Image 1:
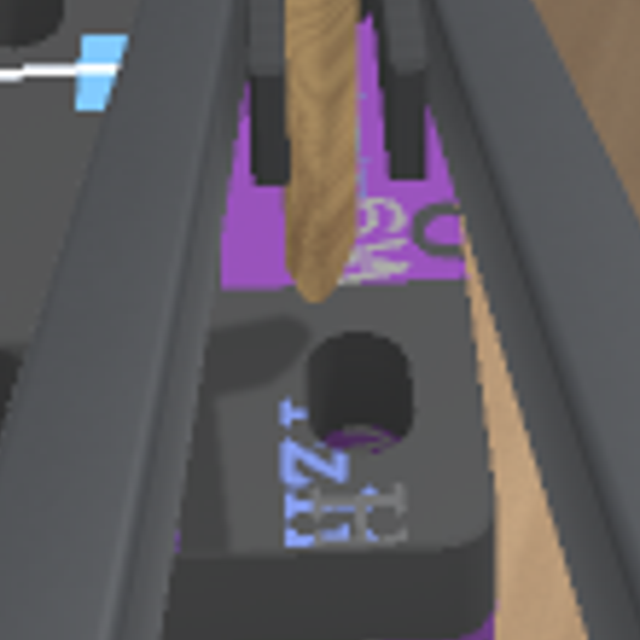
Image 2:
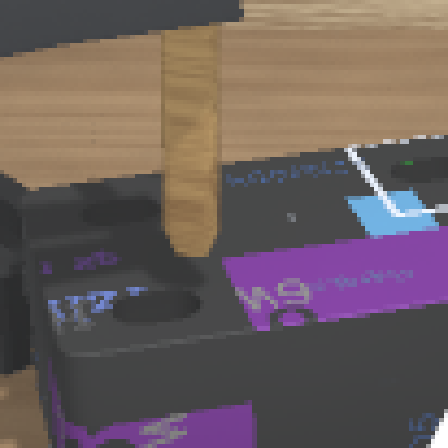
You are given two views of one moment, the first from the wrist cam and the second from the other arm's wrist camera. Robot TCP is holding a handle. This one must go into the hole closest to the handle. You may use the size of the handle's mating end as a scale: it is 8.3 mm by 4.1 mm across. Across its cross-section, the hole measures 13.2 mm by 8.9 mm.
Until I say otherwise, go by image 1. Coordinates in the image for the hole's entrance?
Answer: (359, 391)

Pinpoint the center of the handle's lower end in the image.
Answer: (322, 281)

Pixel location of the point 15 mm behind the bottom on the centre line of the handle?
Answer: (320, 145)

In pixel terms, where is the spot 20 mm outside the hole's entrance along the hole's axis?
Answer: (350, 218)

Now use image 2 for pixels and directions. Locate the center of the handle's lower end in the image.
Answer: (191, 252)

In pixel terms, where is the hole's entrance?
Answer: (156, 306)

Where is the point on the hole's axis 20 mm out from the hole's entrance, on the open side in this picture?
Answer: (148, 183)

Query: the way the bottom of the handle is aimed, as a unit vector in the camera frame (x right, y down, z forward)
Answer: [-0.01, 0.90, 0.44]

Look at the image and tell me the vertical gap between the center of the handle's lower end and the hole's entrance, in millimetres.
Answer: 6.8 mm

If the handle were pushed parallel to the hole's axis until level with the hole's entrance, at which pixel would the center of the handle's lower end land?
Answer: (193, 292)

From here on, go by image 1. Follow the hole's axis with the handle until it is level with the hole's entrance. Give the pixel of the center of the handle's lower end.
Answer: (325, 337)

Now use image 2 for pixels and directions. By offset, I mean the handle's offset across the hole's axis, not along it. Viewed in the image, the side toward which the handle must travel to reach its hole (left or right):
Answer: Left

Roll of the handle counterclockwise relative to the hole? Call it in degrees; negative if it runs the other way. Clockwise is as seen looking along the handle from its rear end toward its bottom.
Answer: -30

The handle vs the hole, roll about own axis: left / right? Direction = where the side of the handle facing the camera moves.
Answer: Left

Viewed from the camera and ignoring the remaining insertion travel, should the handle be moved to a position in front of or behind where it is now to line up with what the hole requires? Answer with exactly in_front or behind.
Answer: in_front

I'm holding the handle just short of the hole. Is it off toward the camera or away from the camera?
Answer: It's off away from the camera.
